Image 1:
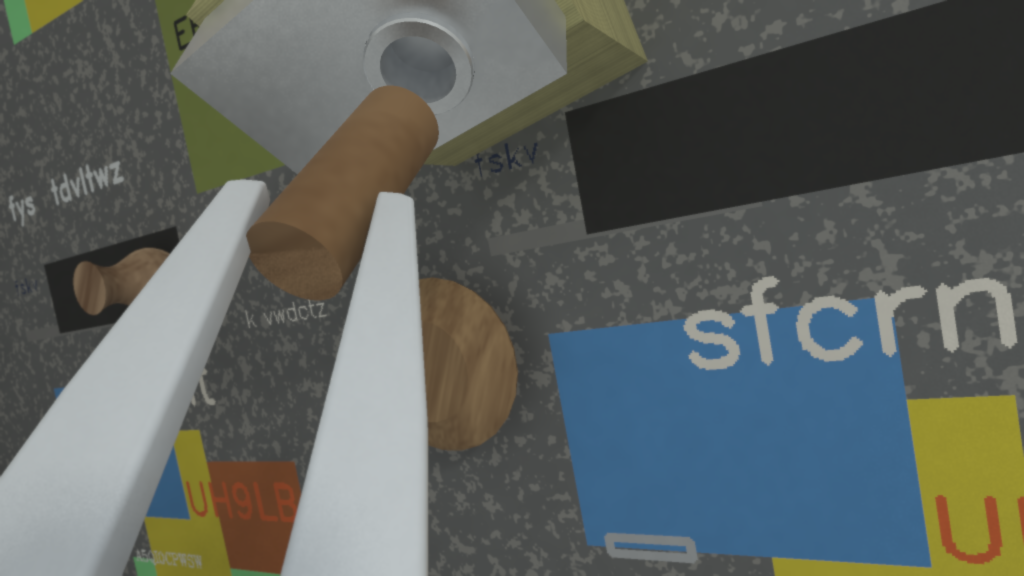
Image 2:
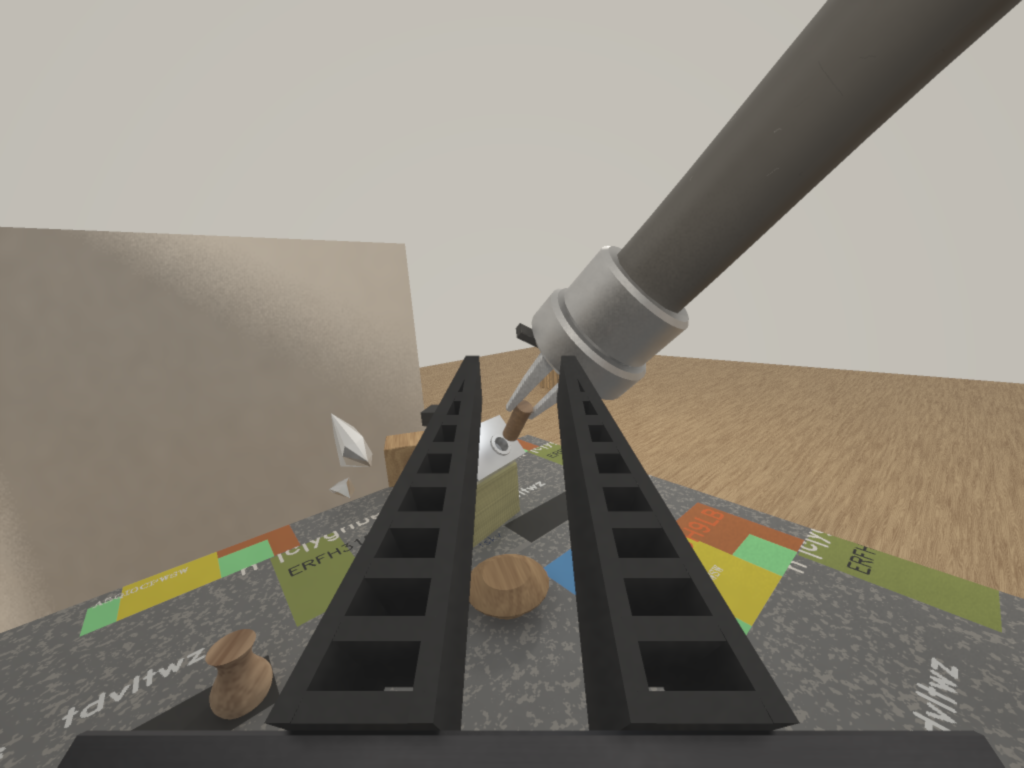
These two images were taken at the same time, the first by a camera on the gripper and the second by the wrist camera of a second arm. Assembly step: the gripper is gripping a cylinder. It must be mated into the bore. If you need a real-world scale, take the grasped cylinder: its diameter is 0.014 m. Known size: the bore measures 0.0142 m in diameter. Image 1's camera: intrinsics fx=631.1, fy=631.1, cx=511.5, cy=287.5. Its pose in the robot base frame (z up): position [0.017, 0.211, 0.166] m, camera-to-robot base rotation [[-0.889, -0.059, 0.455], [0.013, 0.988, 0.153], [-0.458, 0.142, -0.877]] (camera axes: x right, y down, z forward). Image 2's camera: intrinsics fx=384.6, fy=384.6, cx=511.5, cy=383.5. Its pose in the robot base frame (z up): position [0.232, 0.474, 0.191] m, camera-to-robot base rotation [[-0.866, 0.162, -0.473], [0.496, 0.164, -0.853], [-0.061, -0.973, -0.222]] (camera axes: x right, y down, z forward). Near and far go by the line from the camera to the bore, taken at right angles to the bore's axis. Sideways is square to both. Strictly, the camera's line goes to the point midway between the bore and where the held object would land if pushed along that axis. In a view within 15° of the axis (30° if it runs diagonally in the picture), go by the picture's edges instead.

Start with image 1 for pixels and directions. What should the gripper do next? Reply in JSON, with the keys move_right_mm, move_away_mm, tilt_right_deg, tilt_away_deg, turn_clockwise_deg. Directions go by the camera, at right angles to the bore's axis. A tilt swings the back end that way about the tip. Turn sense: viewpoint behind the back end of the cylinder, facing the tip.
{"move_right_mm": 1.0, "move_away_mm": -0.4, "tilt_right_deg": 15, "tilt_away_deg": 2, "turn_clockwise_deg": 0}
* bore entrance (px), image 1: x=418, y=71
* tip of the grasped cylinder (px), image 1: x=400, y=123
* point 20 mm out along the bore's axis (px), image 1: x=402, y=141
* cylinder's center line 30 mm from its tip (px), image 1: x=316, y=232
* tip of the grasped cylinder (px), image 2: x=510, y=435
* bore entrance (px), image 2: x=501, y=444
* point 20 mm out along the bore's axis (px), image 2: x=514, y=432
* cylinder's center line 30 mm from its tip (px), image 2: x=522, y=411
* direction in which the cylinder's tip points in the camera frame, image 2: [-0.33, 0.72, 0.62]
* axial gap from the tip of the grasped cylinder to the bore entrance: 15 mm
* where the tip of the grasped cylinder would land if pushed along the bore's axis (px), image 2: x=500, y=443
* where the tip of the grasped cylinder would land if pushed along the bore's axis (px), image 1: x=412, y=71
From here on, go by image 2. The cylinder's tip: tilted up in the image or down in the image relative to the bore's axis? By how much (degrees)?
down, 14 degrees
